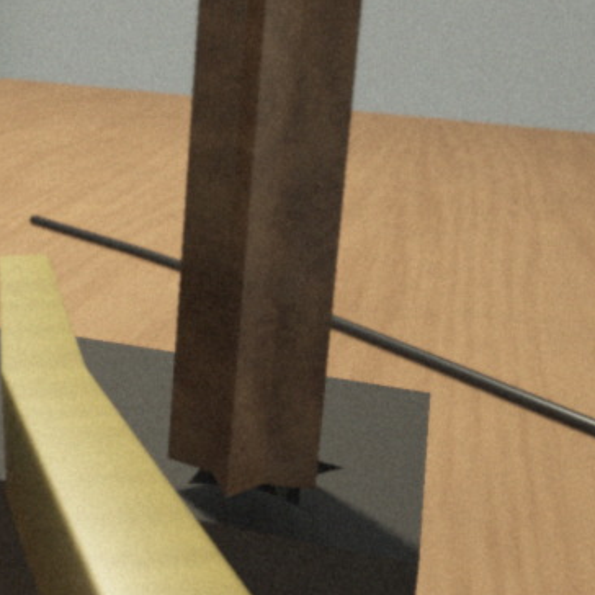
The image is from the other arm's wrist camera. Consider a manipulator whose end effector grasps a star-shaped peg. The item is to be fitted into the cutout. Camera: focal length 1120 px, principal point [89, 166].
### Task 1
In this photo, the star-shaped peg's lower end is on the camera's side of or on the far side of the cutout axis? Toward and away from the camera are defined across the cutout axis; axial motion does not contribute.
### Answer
Camera's side
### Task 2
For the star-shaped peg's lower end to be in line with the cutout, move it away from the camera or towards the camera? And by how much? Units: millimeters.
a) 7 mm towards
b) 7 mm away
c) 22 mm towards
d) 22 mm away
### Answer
b
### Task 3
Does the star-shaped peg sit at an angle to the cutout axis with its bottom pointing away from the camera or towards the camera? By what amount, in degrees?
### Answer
1° away
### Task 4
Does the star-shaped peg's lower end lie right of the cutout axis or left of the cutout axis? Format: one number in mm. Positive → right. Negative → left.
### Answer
-1
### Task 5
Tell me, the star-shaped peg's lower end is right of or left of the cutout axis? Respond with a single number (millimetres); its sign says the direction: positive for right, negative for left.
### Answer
-1
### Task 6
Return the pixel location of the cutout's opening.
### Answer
[255, 463]
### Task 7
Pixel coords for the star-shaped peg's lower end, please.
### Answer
[245, 463]
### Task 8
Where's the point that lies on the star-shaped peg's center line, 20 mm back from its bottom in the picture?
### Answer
[260, 272]
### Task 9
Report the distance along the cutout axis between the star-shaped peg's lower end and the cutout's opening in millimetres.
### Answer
3 mm
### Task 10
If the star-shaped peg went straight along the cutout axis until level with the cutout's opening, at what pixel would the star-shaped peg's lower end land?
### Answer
[243, 490]
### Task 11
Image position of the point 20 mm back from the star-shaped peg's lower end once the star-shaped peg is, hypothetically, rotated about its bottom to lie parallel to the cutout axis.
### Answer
[261, 272]
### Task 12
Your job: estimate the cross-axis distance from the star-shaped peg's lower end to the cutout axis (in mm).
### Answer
7
